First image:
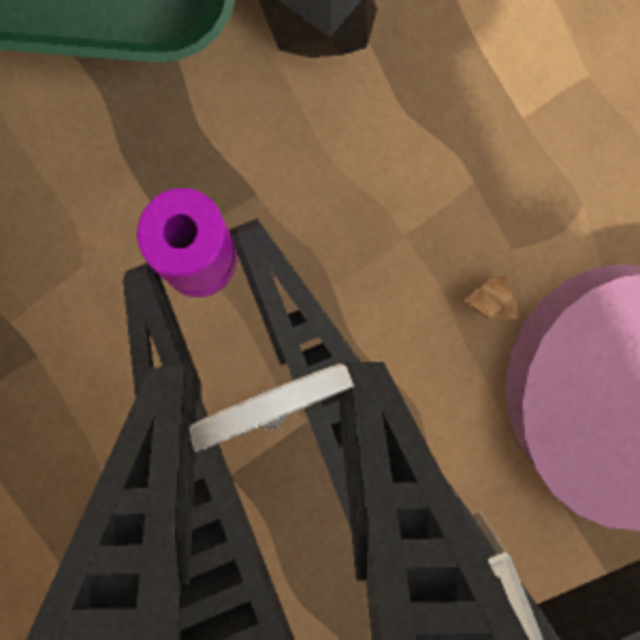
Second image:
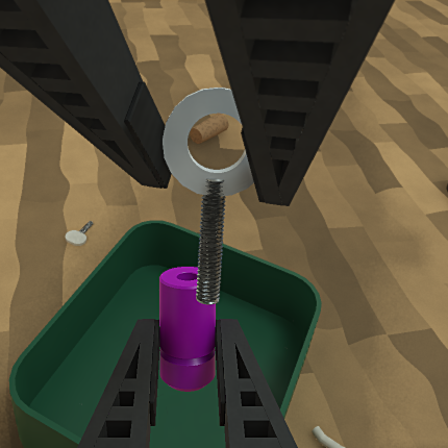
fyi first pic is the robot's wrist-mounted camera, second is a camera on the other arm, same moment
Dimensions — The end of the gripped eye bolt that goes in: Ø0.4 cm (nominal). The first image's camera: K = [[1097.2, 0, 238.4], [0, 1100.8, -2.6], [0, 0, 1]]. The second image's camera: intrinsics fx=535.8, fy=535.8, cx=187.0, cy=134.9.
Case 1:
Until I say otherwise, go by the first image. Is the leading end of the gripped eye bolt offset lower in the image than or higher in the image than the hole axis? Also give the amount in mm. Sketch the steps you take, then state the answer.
Tip at (270, 413), hole at (179, 231)
Gap along the axis ≈ 6.5 mm
Pushed straight in, it lands at (273, 414)
Its miss has a component of 184.6 px toward the bottom of the picture
Scale that way ≈ 7.72 px/mm
Offset = 184.6 / 7.72 = 23.9 mm
Answer: 23.9 mm lower

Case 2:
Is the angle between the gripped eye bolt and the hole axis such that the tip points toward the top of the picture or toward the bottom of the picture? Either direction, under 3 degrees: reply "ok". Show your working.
Tip at (270, 413)
30 mm back along its center line: (270, 406)
If it were straight, that would be at (252, 402)
The difference has a component of 3.7 px toward the bottom of the picture
At about 10.76 px/mm, that's 3.7 / 10.76 = 0.3 mm
Its back end leans asin(0.3 / 30) = 1° that way, so its tip points toward the top of the picture
Answer: ok

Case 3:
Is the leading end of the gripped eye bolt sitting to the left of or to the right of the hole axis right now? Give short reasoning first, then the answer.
Tip at (270, 413), hole at (179, 231)
Gap along the axis ≈ 6.5 mm
Pushed straight in, it lands at (273, 414)
Its miss has a component of 94.1 px right
Scale that way ≈ 7.39 px/mm
Offset = 94.1 / 7.39 = 12.7 mm
Answer: right

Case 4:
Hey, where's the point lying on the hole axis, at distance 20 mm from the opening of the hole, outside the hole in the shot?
(157, 200)

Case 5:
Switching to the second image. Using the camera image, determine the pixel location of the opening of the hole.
(187, 276)

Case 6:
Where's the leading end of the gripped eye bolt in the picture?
(207, 299)

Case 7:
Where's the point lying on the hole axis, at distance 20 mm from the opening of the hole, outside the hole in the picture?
(187, 186)

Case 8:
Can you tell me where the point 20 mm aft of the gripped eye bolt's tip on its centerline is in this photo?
(214, 182)

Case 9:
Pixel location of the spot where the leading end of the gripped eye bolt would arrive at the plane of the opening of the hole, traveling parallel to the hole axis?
(207, 336)

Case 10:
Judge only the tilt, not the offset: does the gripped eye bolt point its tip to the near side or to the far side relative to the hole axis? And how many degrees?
2 degrees to the far side

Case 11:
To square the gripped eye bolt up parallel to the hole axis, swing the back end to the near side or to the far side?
far side
